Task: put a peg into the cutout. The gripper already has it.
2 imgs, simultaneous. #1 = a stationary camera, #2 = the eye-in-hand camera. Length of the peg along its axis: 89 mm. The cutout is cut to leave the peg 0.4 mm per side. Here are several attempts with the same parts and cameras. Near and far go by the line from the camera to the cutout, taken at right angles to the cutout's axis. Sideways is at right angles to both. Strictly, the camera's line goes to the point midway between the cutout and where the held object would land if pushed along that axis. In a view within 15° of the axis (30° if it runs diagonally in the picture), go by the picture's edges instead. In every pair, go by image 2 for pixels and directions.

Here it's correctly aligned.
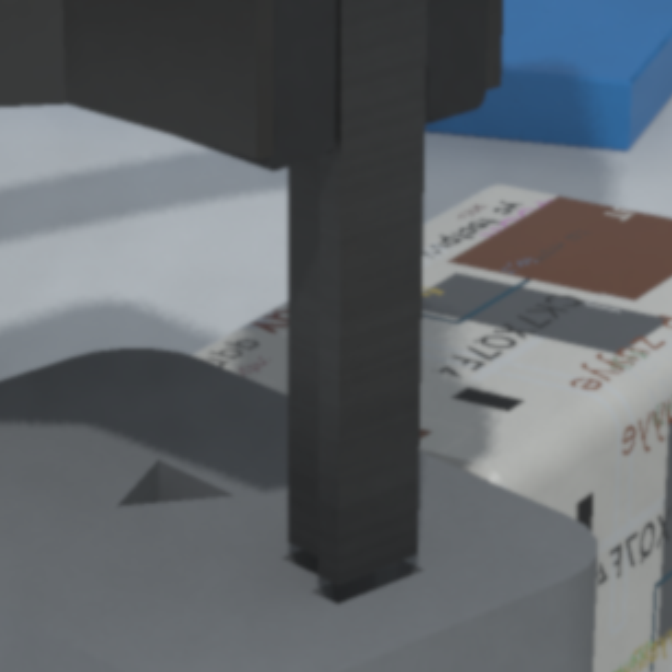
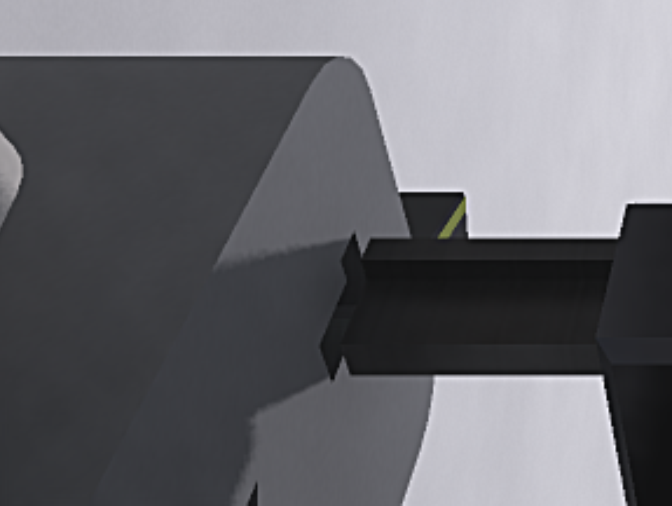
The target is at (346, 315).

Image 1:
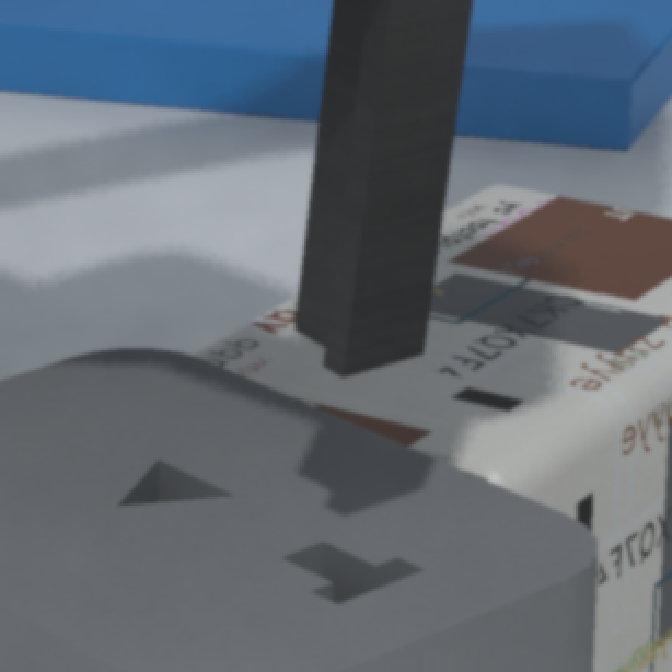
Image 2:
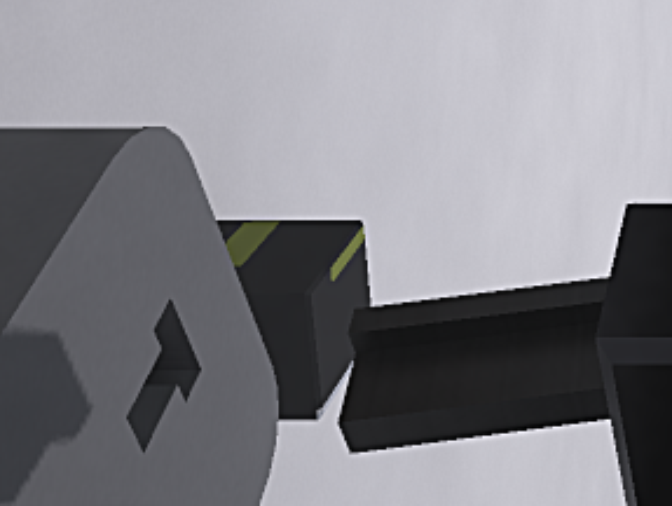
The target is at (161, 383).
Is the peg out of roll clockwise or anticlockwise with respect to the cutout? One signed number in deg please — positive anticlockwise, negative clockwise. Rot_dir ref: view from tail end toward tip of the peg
-1

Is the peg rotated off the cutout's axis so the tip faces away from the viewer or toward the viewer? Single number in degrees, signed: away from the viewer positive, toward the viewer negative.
-2

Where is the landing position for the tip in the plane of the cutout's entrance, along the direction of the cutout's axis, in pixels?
(132, 390)

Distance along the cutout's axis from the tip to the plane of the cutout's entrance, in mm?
18.0 mm

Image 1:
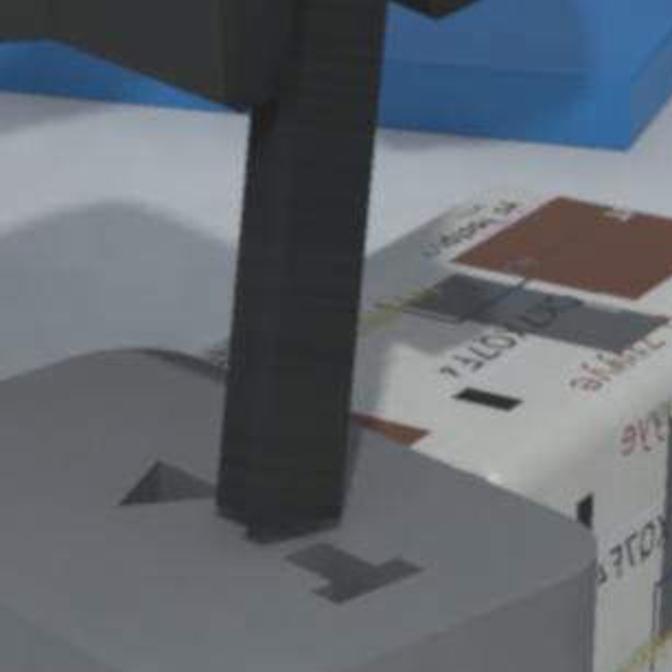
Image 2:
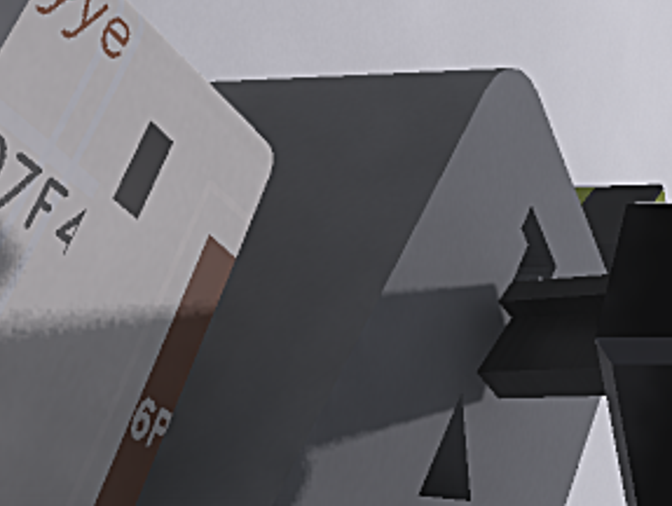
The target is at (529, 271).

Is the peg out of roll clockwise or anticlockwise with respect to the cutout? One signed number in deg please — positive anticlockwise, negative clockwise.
-1

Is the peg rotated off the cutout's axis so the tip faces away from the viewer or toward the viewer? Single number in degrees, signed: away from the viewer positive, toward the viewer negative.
21

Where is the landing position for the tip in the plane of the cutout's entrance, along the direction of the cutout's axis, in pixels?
(495, 347)

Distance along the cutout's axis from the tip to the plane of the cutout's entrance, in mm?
1.7 mm

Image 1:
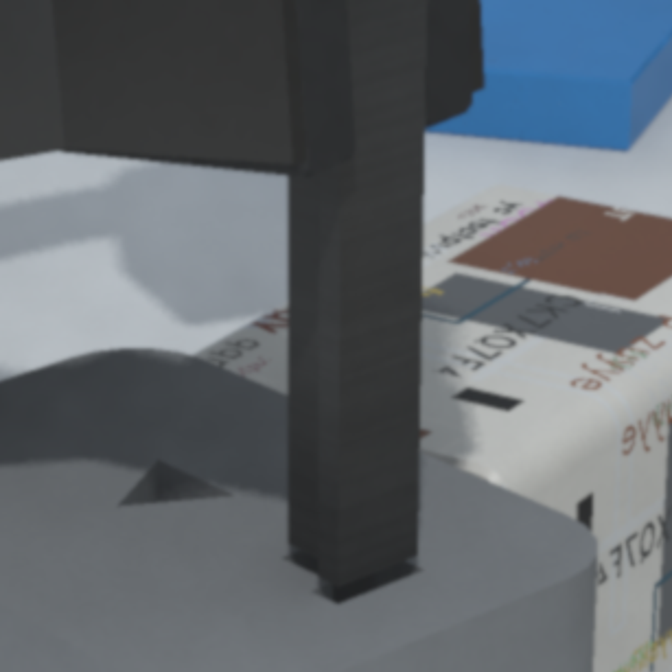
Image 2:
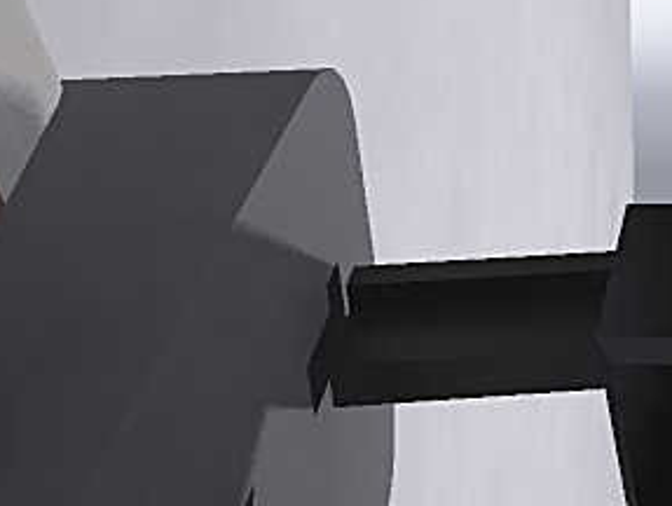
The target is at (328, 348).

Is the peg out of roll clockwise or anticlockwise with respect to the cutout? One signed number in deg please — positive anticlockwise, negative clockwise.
0

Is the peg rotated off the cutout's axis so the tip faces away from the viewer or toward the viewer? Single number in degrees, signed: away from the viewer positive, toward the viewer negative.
0

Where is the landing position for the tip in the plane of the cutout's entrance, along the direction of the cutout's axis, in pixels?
(328, 348)

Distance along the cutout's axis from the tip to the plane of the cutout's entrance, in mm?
1.3 mm

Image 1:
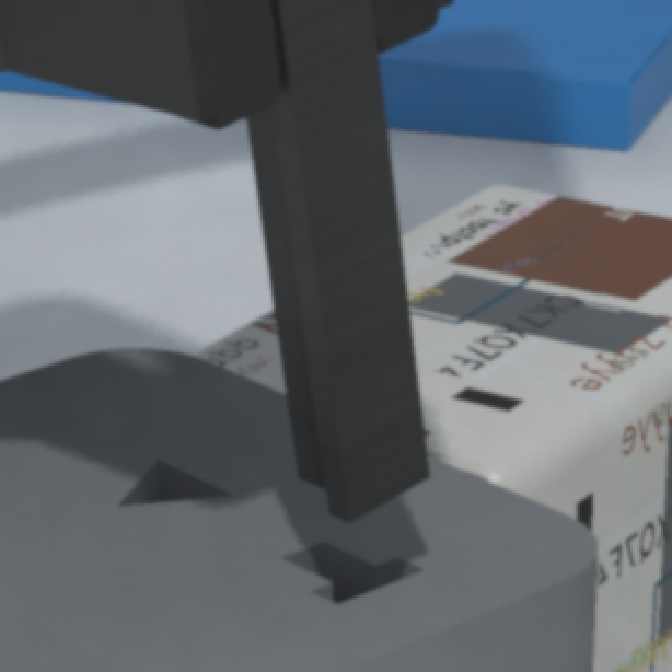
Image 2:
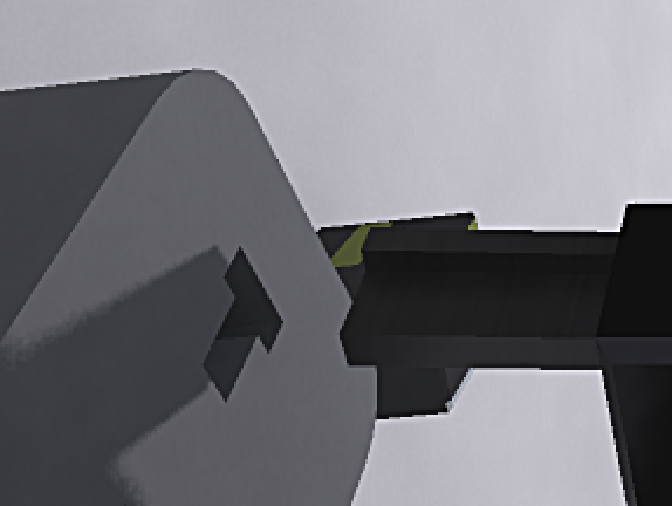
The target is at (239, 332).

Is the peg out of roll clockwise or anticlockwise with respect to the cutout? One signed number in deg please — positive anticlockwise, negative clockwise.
0

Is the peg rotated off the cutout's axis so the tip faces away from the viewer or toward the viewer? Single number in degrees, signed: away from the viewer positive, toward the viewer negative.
-7

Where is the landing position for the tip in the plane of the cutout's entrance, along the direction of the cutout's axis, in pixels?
(258, 315)

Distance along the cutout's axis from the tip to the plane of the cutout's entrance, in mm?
9.0 mm
